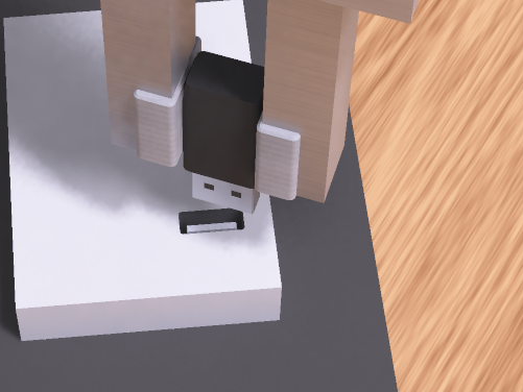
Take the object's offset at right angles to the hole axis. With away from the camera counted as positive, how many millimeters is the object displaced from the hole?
-2.1 mm

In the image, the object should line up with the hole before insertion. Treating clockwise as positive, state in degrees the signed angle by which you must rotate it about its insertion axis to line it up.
-23.9°

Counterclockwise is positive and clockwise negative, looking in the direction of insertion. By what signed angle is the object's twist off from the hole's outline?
-23.9°

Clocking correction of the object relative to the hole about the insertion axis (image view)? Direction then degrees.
CCW 23.9 deg

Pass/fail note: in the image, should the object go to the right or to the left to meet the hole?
To the left
